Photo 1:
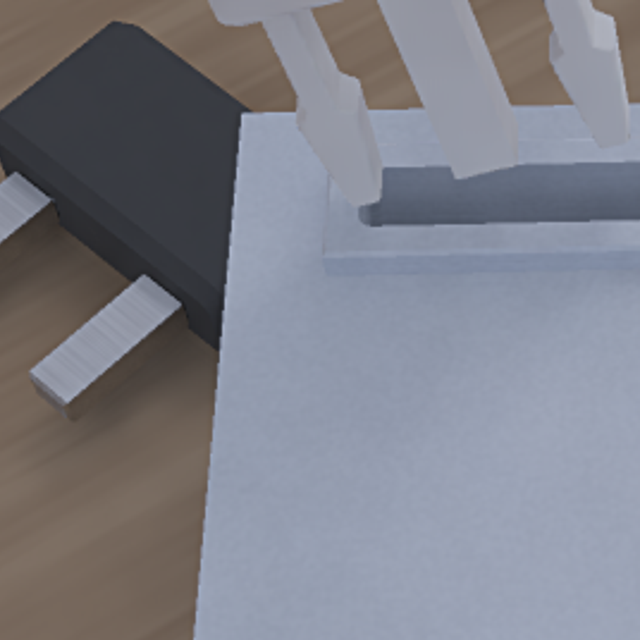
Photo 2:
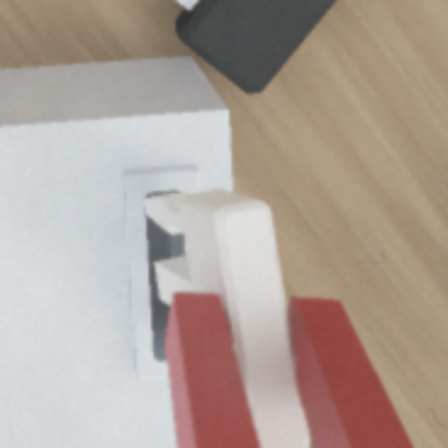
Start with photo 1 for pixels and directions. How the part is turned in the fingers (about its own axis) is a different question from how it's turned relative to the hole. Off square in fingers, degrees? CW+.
-12°
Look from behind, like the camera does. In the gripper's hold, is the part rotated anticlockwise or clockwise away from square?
It's rotated anticlockwise by 12 degrees.
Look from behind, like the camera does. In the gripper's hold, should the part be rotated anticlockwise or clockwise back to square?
It should be rotated clockwise by 12 degrees.
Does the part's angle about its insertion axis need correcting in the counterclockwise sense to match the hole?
No.
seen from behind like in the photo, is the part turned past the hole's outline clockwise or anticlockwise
anticlockwise
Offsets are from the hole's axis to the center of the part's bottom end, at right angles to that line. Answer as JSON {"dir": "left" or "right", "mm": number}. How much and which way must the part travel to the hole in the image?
{"dir": "right", "mm": 2.8}
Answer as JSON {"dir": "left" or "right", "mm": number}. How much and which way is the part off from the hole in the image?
{"dir": "left", "mm": 2.8}
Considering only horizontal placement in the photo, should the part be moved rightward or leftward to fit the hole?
It should be moved rightward.
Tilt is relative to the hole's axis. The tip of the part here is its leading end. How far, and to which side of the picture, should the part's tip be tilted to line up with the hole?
12° to the left
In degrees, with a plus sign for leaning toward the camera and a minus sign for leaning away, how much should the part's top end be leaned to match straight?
+13°
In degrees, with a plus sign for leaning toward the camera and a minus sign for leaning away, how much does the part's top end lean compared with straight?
-13°
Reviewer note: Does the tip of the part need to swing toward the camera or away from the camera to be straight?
The tip needs to swing 13° away from the camera.
